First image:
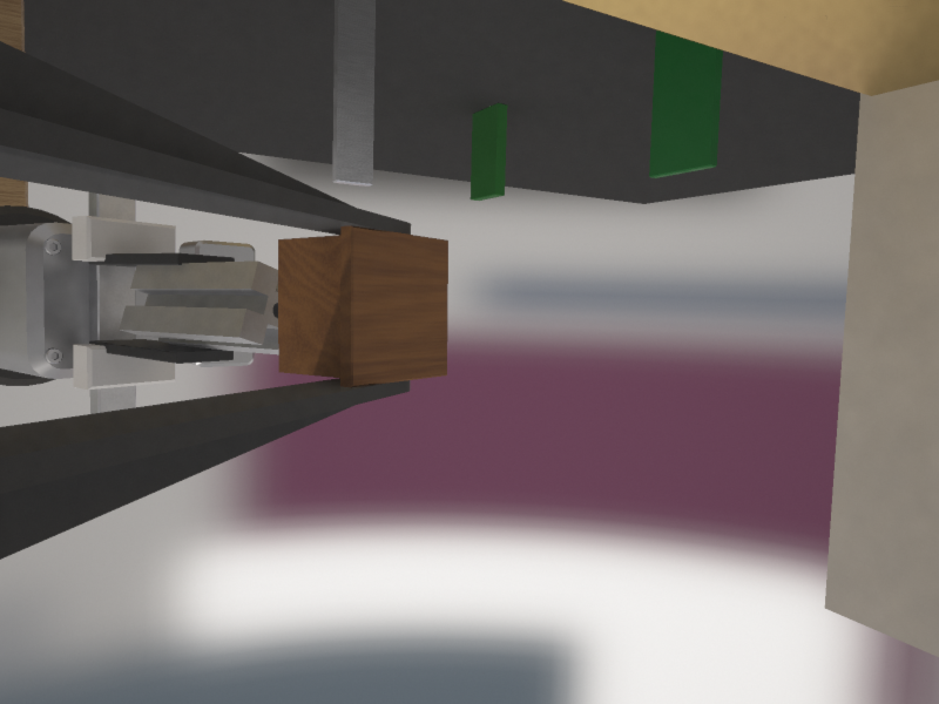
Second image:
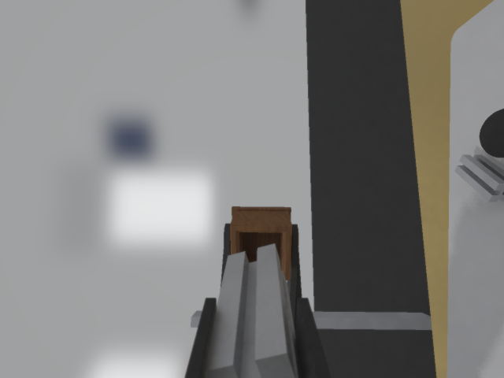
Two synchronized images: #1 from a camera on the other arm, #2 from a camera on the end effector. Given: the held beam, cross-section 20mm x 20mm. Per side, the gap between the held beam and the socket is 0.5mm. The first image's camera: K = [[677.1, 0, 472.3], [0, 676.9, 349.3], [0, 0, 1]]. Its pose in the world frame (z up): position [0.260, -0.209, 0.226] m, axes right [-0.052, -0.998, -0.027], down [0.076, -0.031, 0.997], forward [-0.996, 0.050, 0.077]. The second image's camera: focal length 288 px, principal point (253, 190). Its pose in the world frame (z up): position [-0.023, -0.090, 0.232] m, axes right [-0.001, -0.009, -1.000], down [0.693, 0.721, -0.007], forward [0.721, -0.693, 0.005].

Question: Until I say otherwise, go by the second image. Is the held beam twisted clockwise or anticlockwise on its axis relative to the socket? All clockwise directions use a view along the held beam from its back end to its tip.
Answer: anticlockwise

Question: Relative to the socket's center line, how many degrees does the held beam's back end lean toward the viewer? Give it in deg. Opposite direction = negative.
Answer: -1

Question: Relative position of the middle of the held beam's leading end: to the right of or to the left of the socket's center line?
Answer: left

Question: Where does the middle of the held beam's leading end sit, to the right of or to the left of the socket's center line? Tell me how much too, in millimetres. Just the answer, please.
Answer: left, 1 mm

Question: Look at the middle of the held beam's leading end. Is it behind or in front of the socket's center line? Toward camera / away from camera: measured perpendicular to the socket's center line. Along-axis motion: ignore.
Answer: in front

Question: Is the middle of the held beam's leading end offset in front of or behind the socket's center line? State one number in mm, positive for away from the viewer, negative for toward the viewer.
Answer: -3

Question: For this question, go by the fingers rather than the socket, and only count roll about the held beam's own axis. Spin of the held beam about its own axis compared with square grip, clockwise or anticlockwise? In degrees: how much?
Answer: anticlockwise, 17°

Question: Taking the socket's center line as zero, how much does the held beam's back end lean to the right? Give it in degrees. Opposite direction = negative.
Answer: 0
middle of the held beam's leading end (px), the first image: (279, 310)
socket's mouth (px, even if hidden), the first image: (326, 306)
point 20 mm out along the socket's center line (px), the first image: (271, 306)
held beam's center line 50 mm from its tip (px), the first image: (167, 307)
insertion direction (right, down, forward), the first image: [0.82, 0.04, -0.56]
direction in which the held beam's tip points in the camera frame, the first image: [0.83, 0.05, -0.55]
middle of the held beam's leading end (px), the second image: (258, 270)
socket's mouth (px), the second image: (260, 253)
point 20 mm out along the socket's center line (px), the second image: (260, 275)
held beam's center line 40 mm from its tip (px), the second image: (257, 346)
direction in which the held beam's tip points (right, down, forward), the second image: [0.02, -0.27, 0.96]
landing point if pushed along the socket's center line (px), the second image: (258, 248)
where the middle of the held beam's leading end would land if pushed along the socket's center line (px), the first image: (334, 311)
